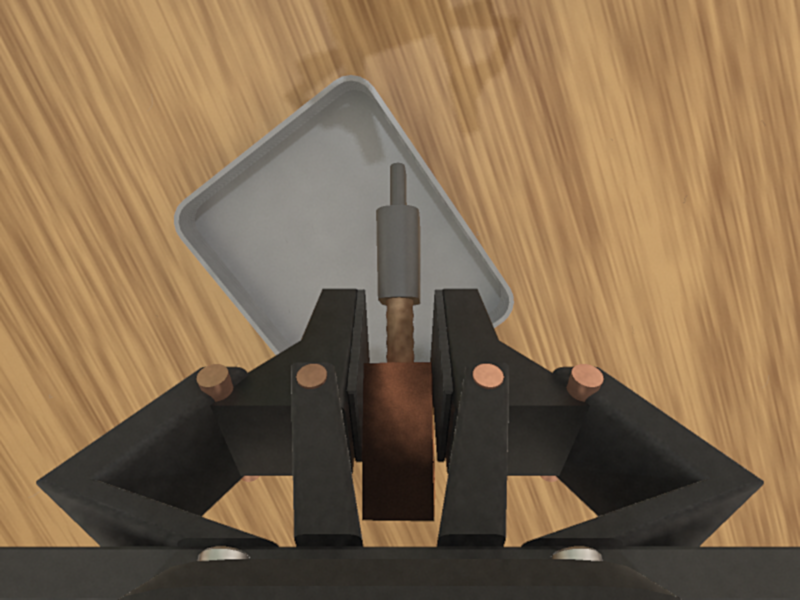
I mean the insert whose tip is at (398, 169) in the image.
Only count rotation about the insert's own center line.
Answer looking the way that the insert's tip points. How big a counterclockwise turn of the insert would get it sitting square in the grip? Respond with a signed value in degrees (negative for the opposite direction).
-5
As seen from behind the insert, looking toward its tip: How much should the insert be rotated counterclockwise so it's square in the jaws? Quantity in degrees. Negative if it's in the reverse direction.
-5
